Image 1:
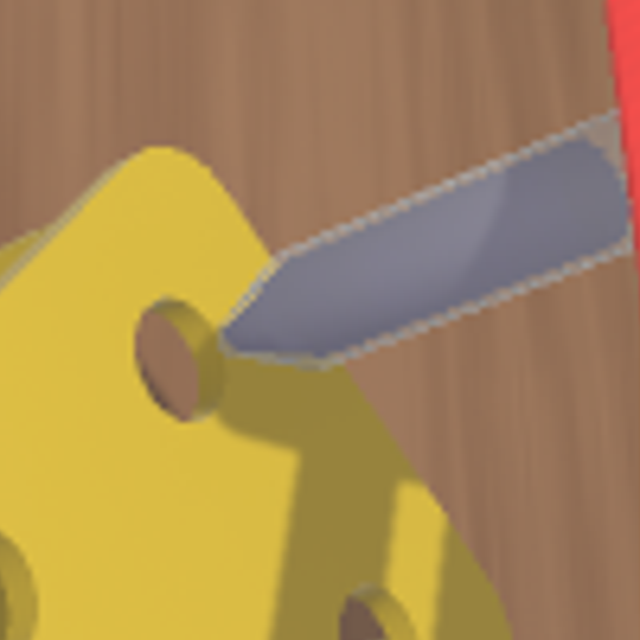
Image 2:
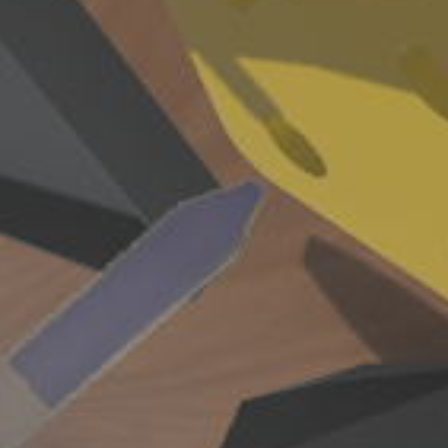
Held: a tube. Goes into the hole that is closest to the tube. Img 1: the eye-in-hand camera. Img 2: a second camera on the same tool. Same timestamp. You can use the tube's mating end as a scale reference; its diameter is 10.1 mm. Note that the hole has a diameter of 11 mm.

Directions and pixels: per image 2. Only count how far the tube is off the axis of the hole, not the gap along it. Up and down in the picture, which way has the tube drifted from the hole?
Down
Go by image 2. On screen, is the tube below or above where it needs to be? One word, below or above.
below
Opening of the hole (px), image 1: (180, 359)
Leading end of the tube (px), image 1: (226, 340)
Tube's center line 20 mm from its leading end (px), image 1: (402, 269)
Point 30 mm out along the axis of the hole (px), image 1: (442, 254)
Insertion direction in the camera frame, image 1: [-0.74, 0.38, 0.55]
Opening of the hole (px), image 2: (294, 146)
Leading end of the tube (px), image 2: (261, 183)
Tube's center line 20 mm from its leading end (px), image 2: (142, 286)
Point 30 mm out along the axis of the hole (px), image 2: (117, 300)
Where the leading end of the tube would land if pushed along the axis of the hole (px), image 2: (299, 150)
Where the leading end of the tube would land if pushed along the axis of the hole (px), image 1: (174, 361)
